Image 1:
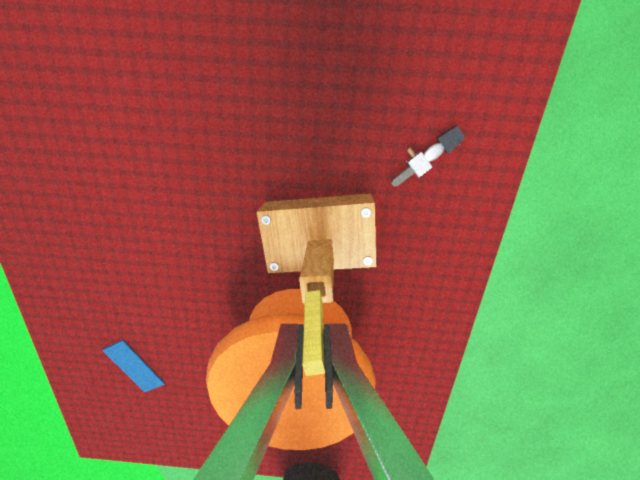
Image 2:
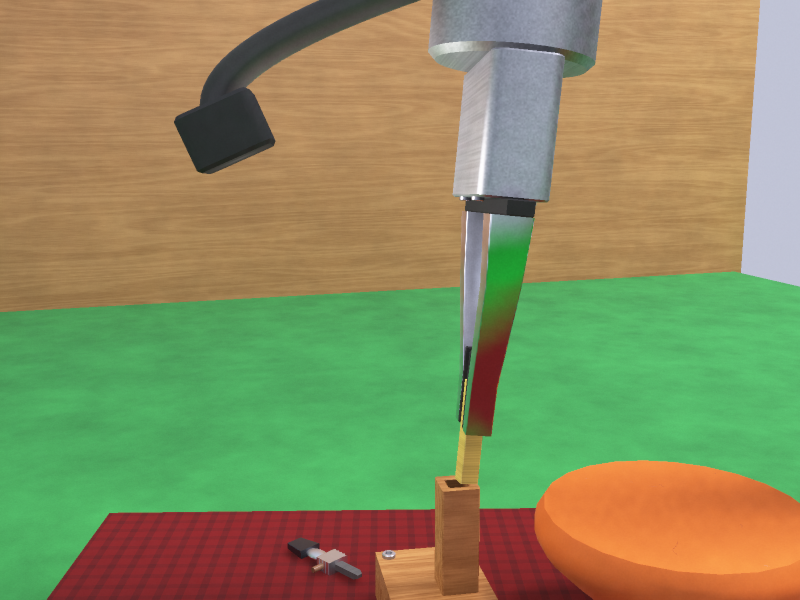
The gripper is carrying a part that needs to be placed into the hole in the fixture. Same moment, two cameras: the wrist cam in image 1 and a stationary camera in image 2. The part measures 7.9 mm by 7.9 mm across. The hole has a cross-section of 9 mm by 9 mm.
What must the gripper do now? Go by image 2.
Swing the part's tail end 5° to the left and 5° nearer to the camera, pivoting on its leading end. Turn it 5° clockwise, as seen from its tail end. Shift the part 3.9 mm to the left and 0.6 mm further from the camera. Then push it straight in.

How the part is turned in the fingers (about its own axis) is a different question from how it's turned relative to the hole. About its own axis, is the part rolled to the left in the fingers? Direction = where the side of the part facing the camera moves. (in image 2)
No

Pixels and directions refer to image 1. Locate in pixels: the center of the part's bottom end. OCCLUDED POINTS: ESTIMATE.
(313, 297)

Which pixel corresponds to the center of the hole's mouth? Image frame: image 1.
(316, 289)

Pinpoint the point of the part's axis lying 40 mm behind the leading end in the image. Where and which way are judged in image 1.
(313, 361)

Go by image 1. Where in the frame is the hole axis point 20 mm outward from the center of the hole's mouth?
(313, 313)

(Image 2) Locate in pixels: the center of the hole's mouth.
(457, 482)

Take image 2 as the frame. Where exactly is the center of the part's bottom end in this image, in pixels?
(466, 480)

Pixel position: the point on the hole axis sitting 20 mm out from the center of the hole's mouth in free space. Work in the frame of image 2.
(457, 437)

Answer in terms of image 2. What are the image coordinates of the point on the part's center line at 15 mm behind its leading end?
(469, 446)

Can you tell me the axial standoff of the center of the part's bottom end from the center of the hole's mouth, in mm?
1.2 mm

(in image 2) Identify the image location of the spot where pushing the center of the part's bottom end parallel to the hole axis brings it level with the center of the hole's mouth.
(466, 483)

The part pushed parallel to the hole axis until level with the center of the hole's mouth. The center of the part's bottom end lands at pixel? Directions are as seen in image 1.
(314, 295)

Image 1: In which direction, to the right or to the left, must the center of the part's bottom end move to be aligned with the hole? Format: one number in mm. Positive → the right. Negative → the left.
0.8
